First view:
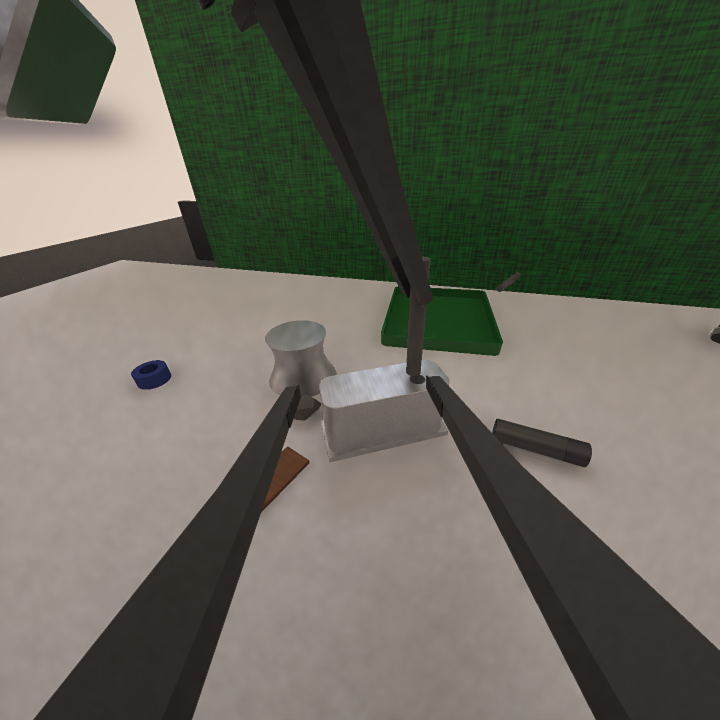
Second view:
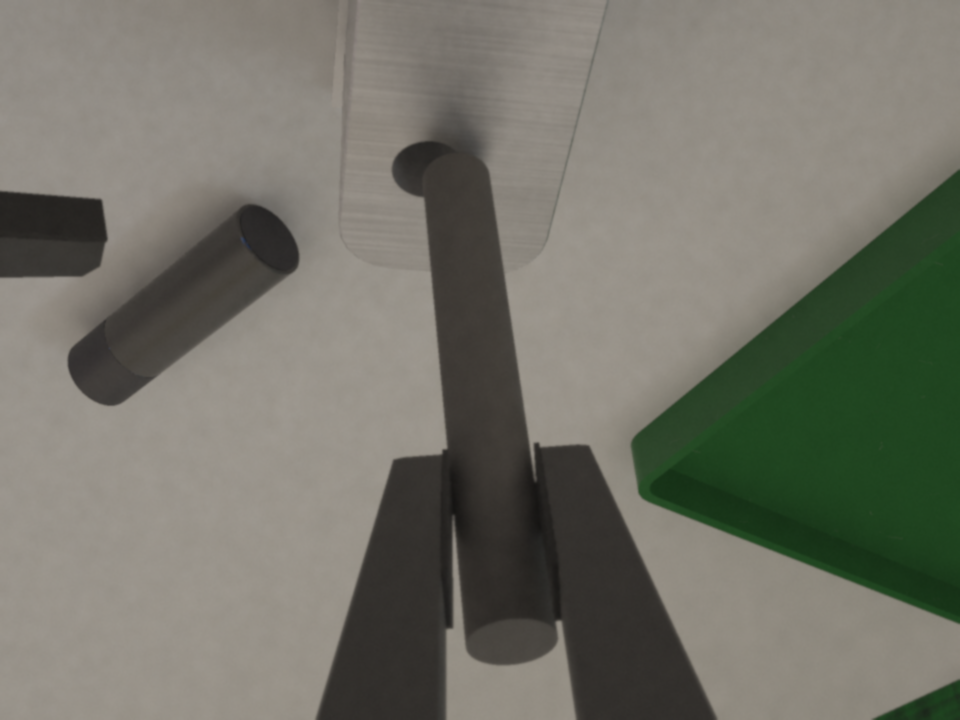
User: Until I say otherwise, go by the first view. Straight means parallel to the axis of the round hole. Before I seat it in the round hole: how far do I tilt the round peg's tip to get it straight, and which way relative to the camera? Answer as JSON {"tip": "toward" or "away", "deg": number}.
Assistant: {"tip": "away", "deg": 2}
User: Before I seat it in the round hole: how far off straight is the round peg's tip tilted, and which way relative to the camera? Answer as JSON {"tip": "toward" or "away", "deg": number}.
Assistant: {"tip": "toward", "deg": 2}
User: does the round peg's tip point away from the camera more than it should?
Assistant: no
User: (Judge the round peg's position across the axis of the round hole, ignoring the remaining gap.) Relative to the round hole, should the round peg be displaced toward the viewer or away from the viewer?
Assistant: Toward the viewer
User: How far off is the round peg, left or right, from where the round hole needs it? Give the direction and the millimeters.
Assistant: 3 mm left
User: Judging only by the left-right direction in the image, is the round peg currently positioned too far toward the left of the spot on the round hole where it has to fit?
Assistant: Yes
